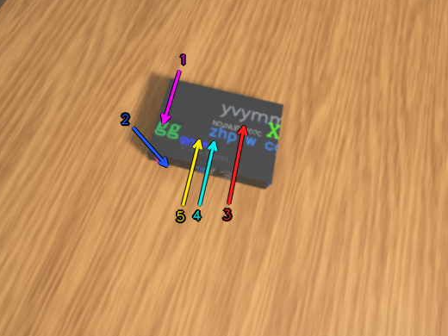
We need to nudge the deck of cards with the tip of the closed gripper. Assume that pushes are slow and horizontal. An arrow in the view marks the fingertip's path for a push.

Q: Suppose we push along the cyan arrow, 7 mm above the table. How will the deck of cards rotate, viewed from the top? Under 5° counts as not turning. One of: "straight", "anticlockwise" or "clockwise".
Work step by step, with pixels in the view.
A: The push goes from [199, 204] to [214, 142].
In the view, it goes mostly up.
The center of mass is at [216, 132].
The push's line passes through the center of mass.
Pushing up, through the center of mass, slides it with almost no turn.
Answer: straight
